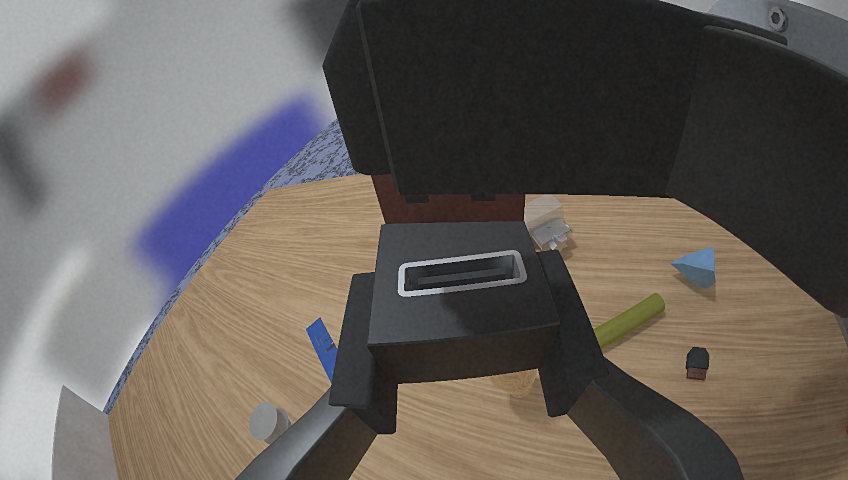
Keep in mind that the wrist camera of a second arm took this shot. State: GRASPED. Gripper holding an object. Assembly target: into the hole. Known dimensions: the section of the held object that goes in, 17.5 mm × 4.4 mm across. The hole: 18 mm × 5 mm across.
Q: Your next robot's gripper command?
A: Twist the object 9° anticlockwise, as seen from its tail end. Then push it straight in.

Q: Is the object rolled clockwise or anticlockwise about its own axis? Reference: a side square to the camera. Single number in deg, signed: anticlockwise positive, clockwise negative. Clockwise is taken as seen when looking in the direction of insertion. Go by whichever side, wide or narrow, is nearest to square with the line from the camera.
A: -8
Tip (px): (454, 212)
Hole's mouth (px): (461, 273)
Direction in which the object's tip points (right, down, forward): [0.15, 0.73, 0.67]
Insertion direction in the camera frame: [0.15, 0.73, 0.67]
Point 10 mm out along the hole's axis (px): (456, 224)
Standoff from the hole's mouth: 12.1 mm
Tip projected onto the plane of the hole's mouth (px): (460, 273)
